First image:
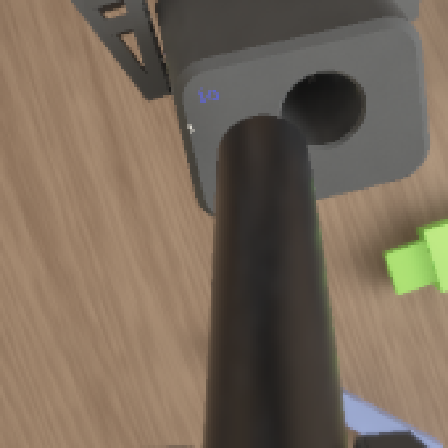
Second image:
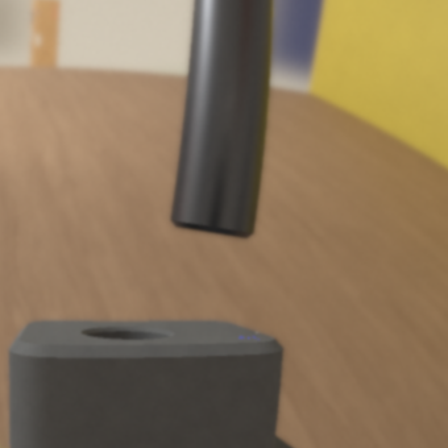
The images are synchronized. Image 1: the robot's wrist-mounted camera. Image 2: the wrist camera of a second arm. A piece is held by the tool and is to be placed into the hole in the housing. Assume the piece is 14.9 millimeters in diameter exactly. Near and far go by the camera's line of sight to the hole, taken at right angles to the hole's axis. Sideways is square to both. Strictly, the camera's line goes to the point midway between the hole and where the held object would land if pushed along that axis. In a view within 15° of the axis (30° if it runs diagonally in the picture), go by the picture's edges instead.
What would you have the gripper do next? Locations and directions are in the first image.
Tilt the piece's rear end 6 degrees right and 8 degrees away from the camera, pivoting on its leading end. Shift the piece 12 mm right and 8 mm away from the camera. Then slide it straight in.

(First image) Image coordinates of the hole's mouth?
(322, 111)

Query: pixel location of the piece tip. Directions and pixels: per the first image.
(262, 153)

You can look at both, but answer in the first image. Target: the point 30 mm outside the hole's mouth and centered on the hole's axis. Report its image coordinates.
(365, 205)

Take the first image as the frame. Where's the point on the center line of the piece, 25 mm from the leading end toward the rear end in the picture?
(267, 234)

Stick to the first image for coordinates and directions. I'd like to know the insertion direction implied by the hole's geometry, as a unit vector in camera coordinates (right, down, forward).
[-0.03, -0.43, 0.90]

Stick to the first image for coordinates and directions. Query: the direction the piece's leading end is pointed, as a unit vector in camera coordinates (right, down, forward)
[0.12, -0.35, 0.93]

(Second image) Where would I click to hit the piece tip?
(211, 233)

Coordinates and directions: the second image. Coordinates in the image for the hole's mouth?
(127, 332)

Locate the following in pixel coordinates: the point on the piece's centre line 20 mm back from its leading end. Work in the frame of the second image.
(225, 119)

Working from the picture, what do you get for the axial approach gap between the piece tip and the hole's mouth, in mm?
18

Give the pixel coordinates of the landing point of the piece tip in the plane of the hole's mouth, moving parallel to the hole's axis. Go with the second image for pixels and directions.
(209, 336)

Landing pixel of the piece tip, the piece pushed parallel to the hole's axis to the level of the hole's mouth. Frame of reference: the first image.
(245, 101)

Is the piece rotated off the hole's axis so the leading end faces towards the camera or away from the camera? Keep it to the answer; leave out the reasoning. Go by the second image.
Away

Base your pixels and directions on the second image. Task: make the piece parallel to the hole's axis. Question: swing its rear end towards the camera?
No
